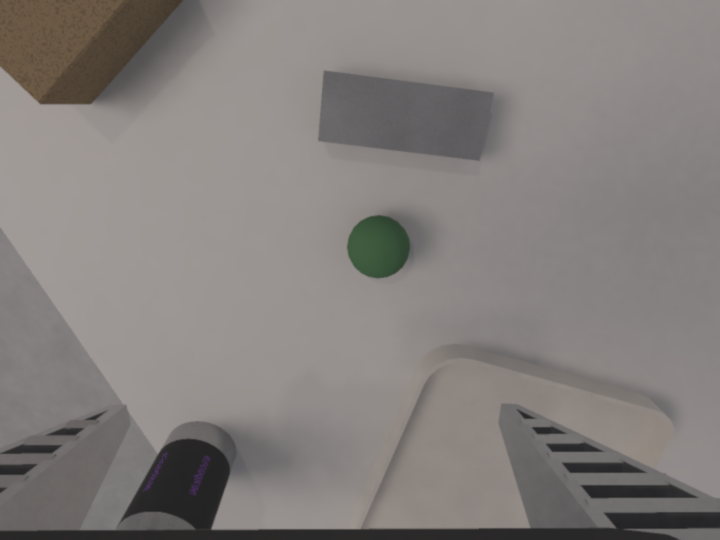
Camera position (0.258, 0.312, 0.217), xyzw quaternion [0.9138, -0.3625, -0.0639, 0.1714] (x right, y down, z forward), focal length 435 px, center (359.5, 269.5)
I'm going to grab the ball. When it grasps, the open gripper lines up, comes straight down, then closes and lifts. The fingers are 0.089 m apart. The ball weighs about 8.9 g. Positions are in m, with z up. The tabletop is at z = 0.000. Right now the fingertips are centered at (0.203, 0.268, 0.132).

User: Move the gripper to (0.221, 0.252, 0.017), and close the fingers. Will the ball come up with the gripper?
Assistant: Yes.

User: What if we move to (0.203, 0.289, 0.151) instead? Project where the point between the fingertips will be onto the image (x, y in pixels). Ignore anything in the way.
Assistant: (226, 414)

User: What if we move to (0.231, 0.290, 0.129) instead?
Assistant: (334, 275)
